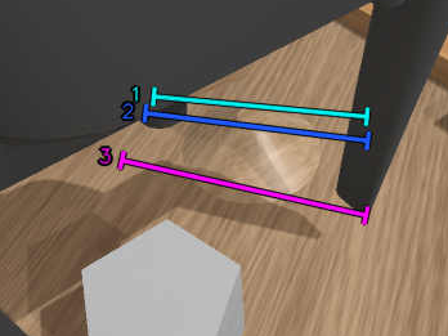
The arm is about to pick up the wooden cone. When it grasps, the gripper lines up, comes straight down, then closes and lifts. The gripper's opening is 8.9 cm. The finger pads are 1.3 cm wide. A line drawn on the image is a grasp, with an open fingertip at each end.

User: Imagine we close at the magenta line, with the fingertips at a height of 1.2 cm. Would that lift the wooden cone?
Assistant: No
